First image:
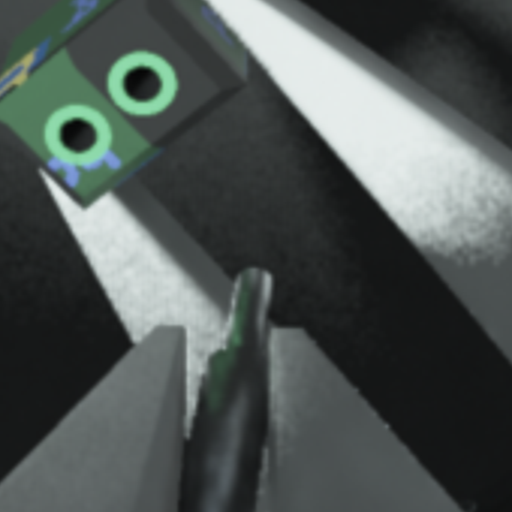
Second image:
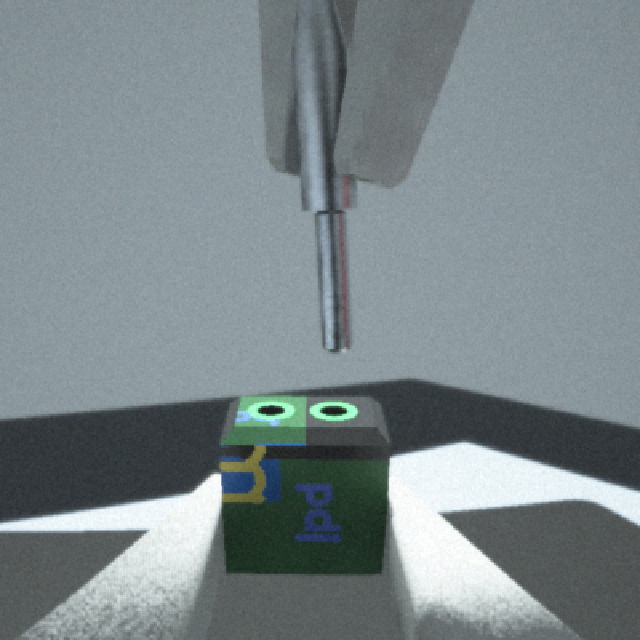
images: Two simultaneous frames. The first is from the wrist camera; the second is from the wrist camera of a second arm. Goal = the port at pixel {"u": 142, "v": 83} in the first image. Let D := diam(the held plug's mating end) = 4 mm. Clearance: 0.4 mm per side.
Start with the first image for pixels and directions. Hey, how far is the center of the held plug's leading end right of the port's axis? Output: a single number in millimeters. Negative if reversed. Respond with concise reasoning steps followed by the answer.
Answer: Leading end at [254, 280], port at [142, 83]
Gap along the axis ≈ 16.9 mm
Pushed straight in, it lands at [253, 206]
Its miss has a component of 118.6 px right
Scale that way ≈ 8.45 px/mm
Offset = 118.6 / 8.45 = 14.0 mm
Answer: 14.0
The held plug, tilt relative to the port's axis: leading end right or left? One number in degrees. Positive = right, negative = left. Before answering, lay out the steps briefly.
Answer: Leading end at [254, 280]
30 mm back along its center line: [225, 449]
If it were straight, that would be at [257, 454]
The difference has a component of 32.5 px left
At about 10.93 px/mm, that's 32.5 / 10.93 = 3.0 mm
Its back end leans asin(3.0 / 30) = 6° that way, so its leading end points right
Answer: 6
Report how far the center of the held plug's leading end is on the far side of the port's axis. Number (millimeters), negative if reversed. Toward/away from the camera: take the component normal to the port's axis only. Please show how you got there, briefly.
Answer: The first image: leading end at [254, 280], port at [142, 83]
The second image: leading end at [337, 350], port at [333, 411]
Let g be the gap along the axis, d the offset away from the first image's camera, and s the offset to the right in the first image
s ≈ 14.0 mm
In the first image it looks 19.4 mm out along the axis: 0.41 g + 0.91 d - 0.1 s = 19.4
In the second image it looks 7.8 mm out along the axis: 0.93 g - 0.28 d - 0.25 s = 7.8
Solving: g = 16.8 mm, d = 15.3 mm
Answer: 15.3
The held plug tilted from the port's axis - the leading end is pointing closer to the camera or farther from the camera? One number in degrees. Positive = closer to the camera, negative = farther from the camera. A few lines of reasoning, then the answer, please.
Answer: Leading end at [254, 280]
30 mm back along its center line: [225, 449]
If it were straight, that would be at [257, 454]
The difference has a component of 2.1 px closer to the camera
At about 8.39 px/mm, that's 2.1 / 8.39 = 0.3 mm
Its back end leans asin(0.3 / 30) = 1° that way, so its leading end points farther from the camera
Answer: -1
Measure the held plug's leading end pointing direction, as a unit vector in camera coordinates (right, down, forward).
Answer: [0.12, -0.43, 0.89]
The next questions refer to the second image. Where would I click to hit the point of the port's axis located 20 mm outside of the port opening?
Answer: [336, 291]
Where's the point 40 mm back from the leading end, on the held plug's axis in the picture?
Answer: [318, 35]
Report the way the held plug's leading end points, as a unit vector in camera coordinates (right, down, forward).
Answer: [0.06, 0.97, 0.25]
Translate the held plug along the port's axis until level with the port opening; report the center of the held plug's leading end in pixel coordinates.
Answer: [334, 468]
